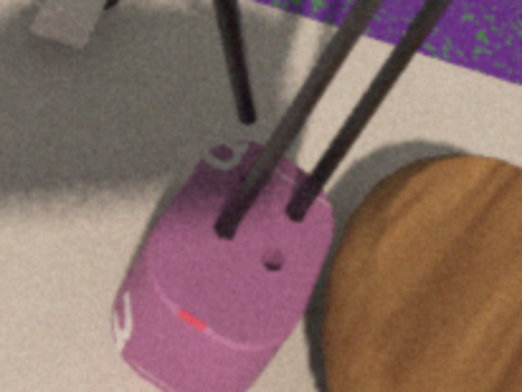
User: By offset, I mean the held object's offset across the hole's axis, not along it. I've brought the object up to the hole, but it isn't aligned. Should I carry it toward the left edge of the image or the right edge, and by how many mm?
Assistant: The right edge, 17 mm
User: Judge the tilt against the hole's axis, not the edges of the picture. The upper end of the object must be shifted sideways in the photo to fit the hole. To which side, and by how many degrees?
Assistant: Right, 20°
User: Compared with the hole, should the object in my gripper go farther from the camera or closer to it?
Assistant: It should go closer to the camera.
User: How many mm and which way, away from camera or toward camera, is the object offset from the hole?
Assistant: 13 mm away from the camera.
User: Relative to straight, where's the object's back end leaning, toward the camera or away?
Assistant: It's leaning toward the camera.
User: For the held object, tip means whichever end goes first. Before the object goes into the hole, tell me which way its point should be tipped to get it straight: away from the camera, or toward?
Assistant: Toward
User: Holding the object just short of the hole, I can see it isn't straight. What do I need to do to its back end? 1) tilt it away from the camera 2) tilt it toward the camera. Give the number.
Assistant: 1
